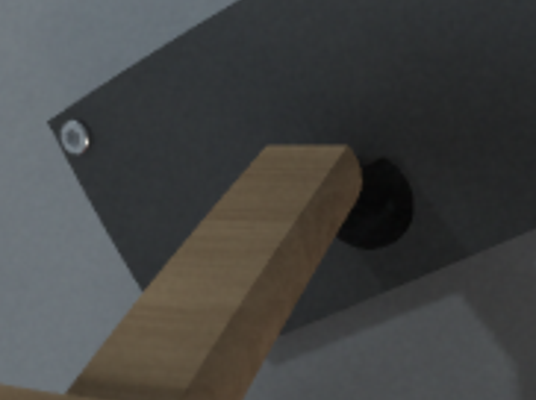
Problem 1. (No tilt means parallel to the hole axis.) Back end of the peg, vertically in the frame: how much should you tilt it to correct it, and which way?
8°, up

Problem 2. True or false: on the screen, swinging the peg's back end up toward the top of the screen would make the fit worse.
False

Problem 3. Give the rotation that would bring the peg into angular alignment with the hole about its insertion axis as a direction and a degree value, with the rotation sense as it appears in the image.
anticlockwise 24 deg

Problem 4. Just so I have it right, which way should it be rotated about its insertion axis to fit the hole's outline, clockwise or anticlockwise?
Anticlockwise

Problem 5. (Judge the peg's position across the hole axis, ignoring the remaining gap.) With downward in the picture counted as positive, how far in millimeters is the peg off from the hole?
-9 mm

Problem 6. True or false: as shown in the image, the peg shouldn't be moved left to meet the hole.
True
